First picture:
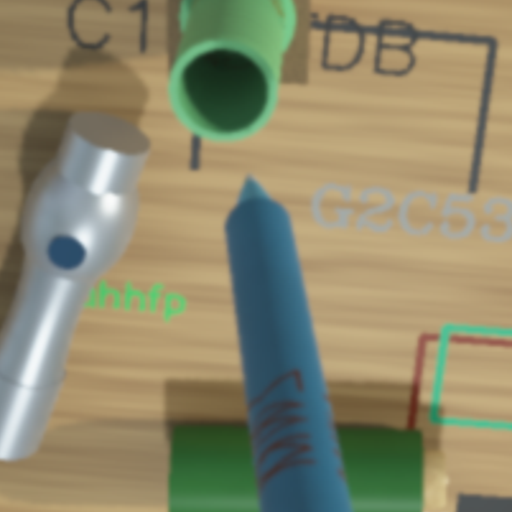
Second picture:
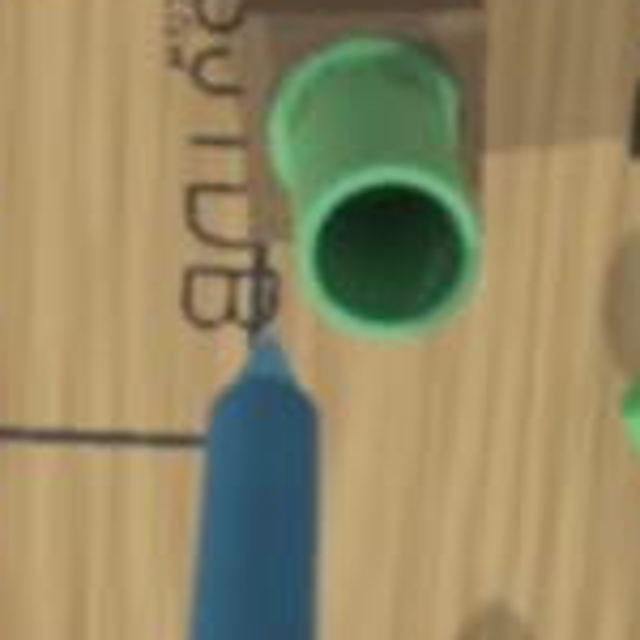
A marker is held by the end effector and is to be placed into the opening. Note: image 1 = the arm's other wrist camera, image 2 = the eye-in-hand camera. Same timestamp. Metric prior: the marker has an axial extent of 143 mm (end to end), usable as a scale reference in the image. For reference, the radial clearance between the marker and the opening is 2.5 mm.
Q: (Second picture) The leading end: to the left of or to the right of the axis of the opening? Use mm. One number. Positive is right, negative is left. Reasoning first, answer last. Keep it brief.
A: Leading end at (268, 329), opening at (389, 254)
Gap along the axis ≈ 7.4 mm
Pushed straight in, it lands at (266, 302)
Its miss has a component of 127.2 px left
Scale that way ≈ 9.52 px/mm
Offset = 127.2 / 9.52 = 13.4 mm
=> -13.4
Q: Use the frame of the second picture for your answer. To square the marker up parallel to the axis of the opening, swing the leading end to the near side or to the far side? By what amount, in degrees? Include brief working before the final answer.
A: Leading end at (268, 329)
30 mm back along its center line: (259, 493)
If it were straight, that would be at (275, 455)
The difference has a component of 37.1 px to the far side
At about 9.79 px/mm, that's 37.1 / 9.79 = 3.8 mm
Its rear end leans asin(3.8 / 30) = 7° that way, so its leading end points to the near side
=> far side, 7 degrees
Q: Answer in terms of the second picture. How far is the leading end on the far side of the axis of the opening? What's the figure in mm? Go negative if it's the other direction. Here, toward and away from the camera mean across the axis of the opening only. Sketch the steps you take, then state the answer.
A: The second picture: leading end at (268, 329), opening at (389, 254)
The first picture: leading end at (249, 176), opening at (223, 91)
Let g be the gap along the axis, d the offset away from the second picture's camera, and s the offset to the right in the second picture
s ≈ -13.4 mm
In the second picture it looks 5.3 mm out along the axis: 0.36 g + 0.93 d + 0.07 s = 5.3
In the first picture it looks 13.6 mm out along the axis: 0.37 g - 0.26 d - 0.89 s = 13.6
Solving: g = 7.3 mm, d = 3.9 mm
=> 3.9
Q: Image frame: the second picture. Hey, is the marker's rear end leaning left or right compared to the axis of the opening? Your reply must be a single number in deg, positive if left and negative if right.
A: 4
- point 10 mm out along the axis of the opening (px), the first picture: (218, 112)
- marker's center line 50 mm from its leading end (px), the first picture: (276, 334)
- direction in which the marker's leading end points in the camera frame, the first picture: [-0.14, -0.43, 0.89]
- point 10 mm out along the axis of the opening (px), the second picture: (395, 289)
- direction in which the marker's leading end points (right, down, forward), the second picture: [0.05, -0.51, 0.86]
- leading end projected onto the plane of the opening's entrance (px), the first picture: (251, 159)
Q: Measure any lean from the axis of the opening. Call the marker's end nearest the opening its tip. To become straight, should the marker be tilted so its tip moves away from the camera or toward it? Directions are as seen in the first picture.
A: It should be tilted so its tip moves away from the camera.
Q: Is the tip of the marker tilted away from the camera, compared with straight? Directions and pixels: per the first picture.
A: No
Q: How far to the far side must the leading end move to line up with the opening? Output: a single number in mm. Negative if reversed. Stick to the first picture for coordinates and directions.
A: -12.0
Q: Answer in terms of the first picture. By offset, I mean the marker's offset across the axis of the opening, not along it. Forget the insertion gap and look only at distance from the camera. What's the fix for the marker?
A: Move it toward the camera.
